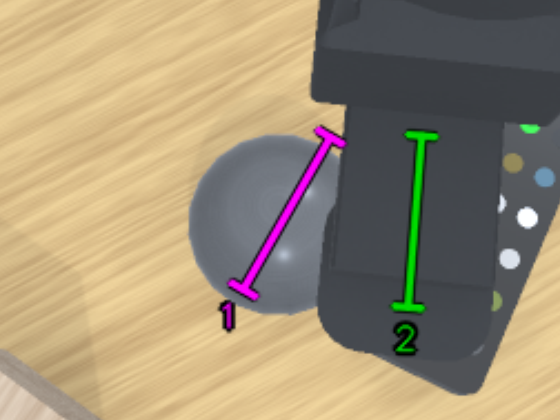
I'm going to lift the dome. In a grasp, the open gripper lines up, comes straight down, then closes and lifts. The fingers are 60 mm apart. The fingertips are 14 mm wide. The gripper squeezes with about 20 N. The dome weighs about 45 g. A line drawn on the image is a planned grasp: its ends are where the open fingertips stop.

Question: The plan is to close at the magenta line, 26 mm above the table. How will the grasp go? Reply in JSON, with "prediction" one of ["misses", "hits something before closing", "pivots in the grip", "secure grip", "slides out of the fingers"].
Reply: {"prediction": "slides out of the fingers"}
